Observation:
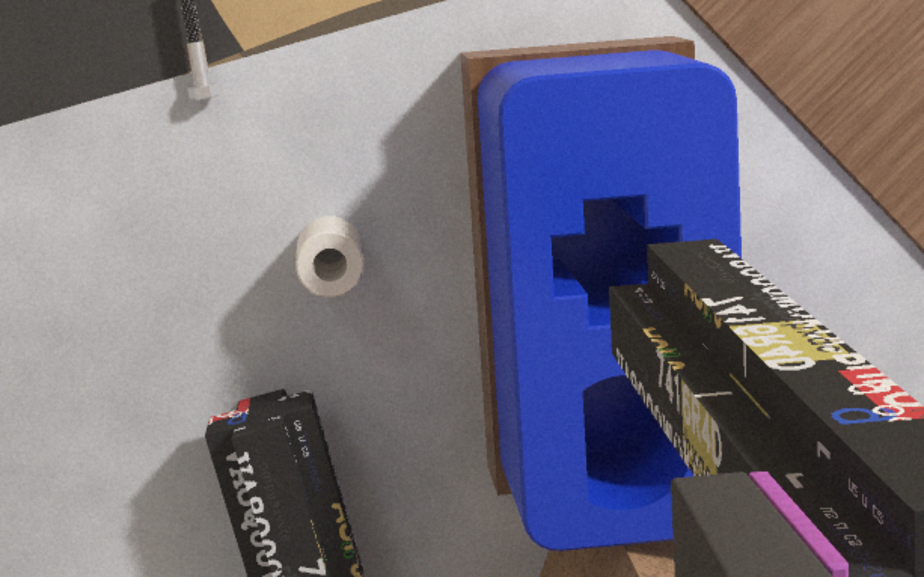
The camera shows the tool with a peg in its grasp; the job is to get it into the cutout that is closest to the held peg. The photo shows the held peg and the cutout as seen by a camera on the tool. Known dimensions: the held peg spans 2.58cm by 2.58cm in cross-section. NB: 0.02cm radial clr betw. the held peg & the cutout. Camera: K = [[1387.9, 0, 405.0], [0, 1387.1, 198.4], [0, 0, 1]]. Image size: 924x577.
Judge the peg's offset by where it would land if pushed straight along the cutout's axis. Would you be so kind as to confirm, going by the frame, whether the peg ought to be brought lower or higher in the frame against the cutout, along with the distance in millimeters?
Lower, 0.7 mm

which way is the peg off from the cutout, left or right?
right

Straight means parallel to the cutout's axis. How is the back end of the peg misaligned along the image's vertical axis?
Tilted down

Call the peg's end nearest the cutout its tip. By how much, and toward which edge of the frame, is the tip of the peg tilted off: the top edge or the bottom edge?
2° toward the top edge

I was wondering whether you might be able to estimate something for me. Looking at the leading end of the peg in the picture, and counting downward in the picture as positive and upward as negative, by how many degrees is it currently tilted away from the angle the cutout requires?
-2°
